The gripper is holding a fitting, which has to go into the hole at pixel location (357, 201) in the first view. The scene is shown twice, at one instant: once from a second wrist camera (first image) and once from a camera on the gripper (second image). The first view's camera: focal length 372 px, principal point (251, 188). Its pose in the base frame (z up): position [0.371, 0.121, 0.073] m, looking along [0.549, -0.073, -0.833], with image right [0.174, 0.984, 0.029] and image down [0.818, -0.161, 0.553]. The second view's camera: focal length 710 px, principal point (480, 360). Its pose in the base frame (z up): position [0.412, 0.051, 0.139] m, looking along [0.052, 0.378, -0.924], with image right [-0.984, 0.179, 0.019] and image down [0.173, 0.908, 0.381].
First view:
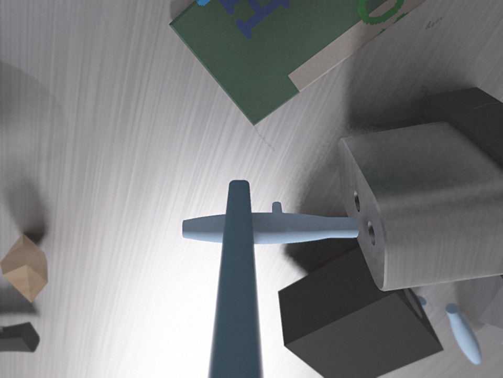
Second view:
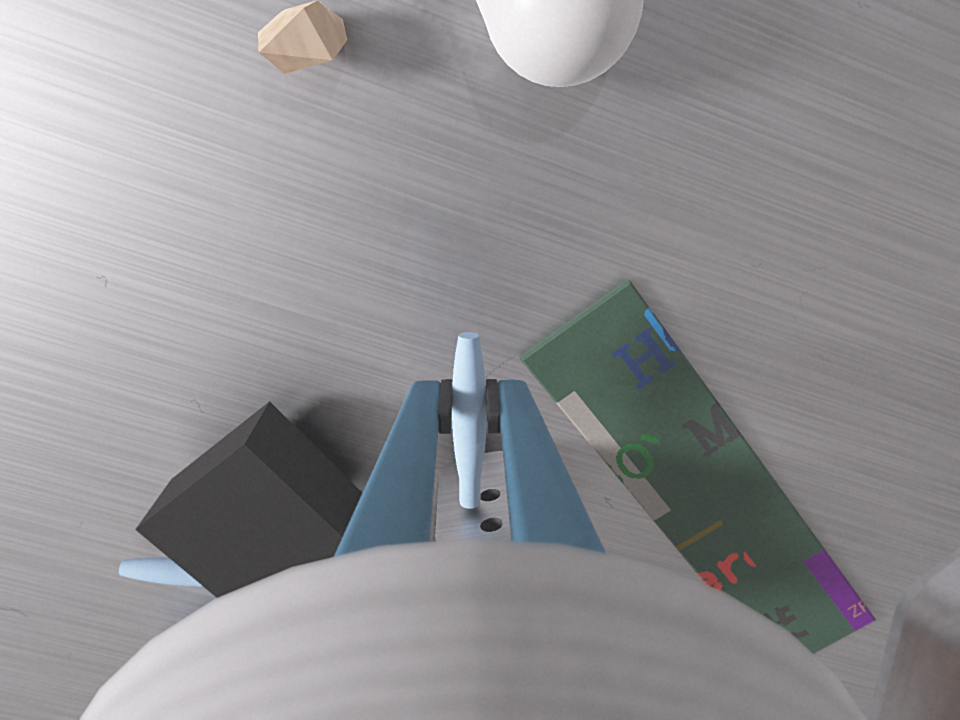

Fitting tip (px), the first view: (356, 227)
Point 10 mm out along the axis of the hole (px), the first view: (312, 208)
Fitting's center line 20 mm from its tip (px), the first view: (266, 228)
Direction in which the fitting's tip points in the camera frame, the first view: [1.00, -0.01, 0.02]
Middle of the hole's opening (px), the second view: (489, 495)
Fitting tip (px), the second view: (470, 502)
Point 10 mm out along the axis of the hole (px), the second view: (481, 456)
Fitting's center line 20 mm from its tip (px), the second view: (469, 419)
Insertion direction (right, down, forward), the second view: [0.18, 0.91, 0.38]
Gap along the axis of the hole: 1.3 mm
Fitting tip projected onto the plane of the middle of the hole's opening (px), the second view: (471, 507)
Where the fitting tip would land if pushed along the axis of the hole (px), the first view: (361, 226)

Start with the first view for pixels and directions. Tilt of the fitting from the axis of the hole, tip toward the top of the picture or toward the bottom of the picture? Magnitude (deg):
8.2 deg down

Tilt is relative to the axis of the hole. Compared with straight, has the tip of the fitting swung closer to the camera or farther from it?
farther

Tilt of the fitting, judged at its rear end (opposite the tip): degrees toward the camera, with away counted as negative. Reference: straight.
6.1°
